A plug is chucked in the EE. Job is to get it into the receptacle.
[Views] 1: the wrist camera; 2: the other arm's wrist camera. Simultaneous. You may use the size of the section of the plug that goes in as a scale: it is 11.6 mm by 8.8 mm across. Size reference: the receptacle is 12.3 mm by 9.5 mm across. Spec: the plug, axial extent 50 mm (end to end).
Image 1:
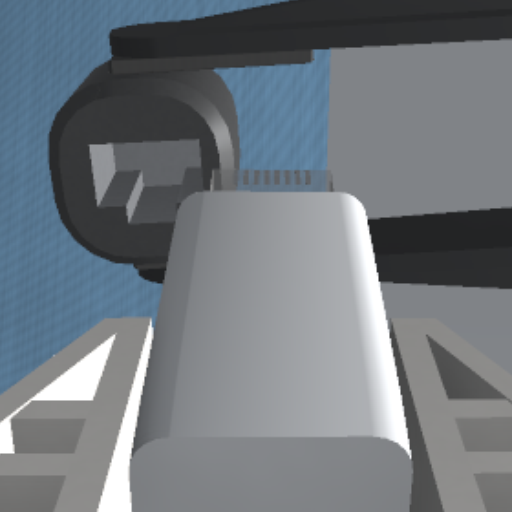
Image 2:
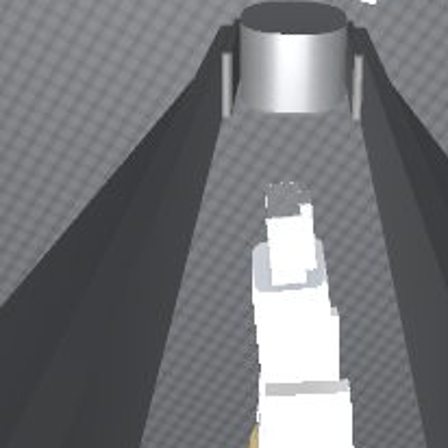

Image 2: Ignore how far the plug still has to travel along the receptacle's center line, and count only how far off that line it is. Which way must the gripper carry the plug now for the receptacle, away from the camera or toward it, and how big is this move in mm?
Away from the camera, 14 mm.
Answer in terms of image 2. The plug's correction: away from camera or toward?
Away from the camera.
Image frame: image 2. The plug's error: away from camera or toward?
Toward the camera.
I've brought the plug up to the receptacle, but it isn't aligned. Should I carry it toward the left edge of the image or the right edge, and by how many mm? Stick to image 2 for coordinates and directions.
The right edge, 1 mm
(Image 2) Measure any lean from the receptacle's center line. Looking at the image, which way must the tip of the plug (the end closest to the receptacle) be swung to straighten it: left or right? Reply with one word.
right
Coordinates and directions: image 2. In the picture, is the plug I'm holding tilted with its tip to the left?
Yes
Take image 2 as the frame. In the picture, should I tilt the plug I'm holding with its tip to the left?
No
